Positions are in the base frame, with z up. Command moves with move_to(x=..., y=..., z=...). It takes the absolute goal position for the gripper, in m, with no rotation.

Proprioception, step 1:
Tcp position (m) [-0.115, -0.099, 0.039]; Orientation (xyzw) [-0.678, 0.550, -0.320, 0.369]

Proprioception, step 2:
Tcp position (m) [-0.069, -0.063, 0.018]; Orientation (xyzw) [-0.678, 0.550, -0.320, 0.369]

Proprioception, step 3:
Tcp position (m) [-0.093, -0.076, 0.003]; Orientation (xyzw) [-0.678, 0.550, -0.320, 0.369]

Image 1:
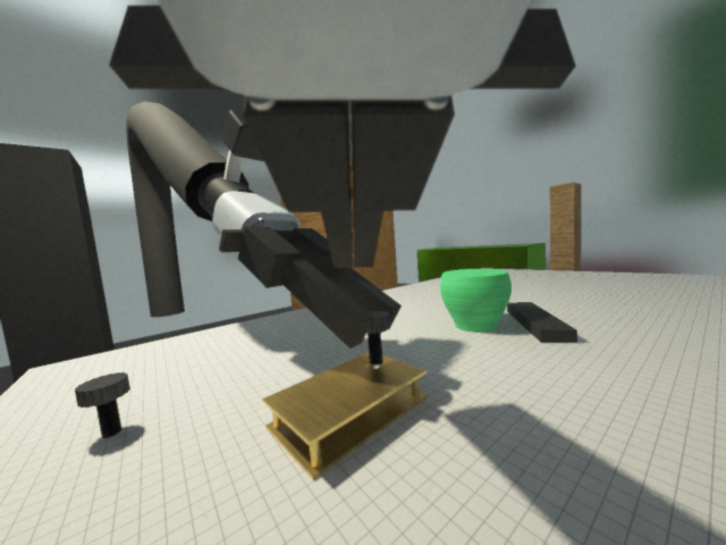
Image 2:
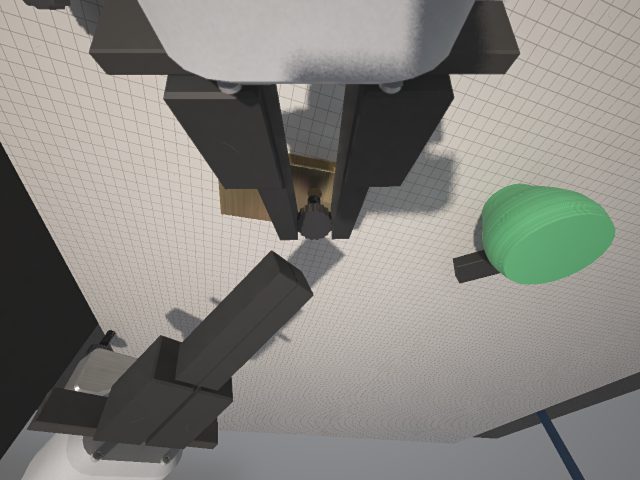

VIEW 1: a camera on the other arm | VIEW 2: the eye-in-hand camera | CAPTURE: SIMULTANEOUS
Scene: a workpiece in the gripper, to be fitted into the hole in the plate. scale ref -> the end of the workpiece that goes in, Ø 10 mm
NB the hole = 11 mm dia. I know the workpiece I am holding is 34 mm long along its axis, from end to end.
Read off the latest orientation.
[-0.678, 0.550, -0.320, 0.369]
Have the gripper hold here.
move_to(x=-0.093, y=-0.076, z=0.003)
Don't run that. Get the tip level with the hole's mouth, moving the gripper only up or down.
move_to(x=-0.093, y=-0.076, z=0.000)
